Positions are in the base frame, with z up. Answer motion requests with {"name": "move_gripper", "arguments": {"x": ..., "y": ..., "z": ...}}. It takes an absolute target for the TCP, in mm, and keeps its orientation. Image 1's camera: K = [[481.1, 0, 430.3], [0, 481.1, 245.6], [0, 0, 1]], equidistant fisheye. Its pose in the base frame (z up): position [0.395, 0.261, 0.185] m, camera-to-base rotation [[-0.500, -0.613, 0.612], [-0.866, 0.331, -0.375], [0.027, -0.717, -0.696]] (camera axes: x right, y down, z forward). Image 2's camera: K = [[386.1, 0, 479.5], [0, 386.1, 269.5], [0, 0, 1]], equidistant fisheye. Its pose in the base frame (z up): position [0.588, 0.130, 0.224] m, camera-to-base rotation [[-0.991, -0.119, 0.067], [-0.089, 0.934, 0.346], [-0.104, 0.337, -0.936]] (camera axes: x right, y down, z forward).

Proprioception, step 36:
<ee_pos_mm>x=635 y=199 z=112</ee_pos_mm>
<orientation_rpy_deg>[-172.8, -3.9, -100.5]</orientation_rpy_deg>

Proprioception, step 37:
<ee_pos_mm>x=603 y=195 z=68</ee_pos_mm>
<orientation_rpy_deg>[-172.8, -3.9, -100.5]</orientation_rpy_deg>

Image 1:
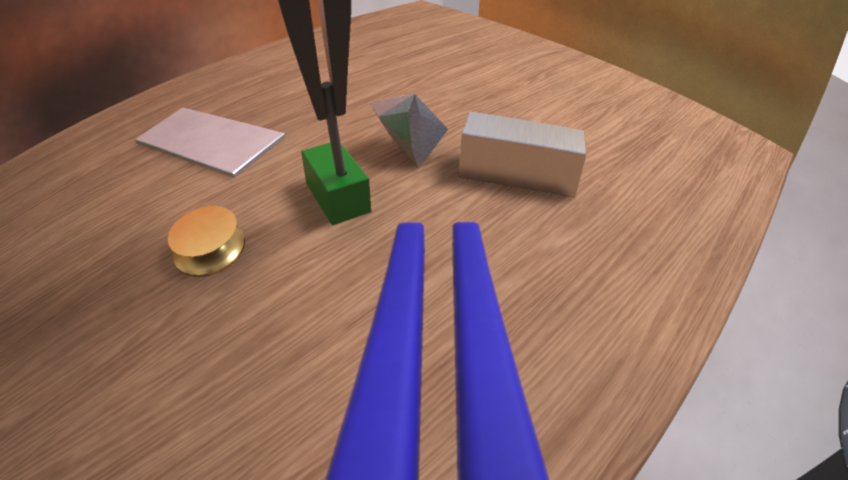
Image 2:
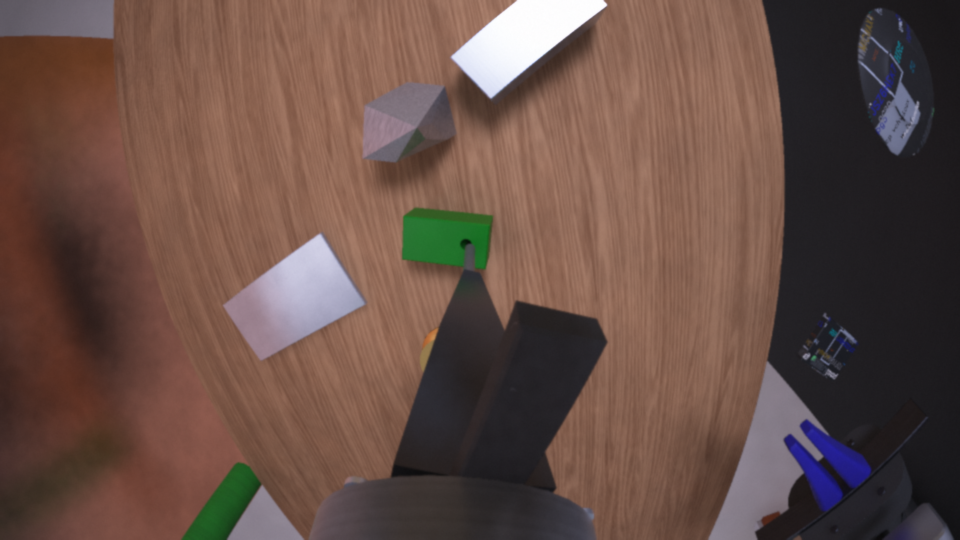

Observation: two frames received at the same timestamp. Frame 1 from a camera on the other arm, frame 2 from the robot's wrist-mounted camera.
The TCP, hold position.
{"name": "move_gripper", "arguments": {"x": 603, "y": 195, "z": 68}}
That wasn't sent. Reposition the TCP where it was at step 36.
{"name": "move_gripper", "arguments": {"x": 635, "y": 199, "z": 112}}
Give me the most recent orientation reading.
[-172.8, -3.9, -100.5]
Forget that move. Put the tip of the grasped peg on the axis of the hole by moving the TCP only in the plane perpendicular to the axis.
{"name": "move_gripper", "arguments": {"x": 606, "y": 194, "z": 68}}
